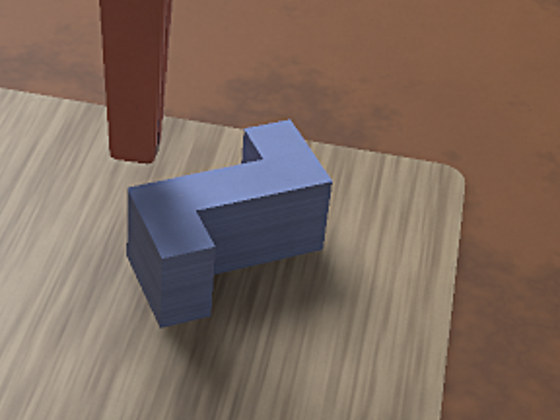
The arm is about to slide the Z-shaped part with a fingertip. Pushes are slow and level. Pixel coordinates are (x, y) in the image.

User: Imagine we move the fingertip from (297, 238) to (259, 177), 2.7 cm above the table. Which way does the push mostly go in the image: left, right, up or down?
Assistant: up

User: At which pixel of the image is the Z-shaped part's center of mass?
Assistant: (227, 219)

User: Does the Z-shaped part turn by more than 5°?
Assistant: Yes
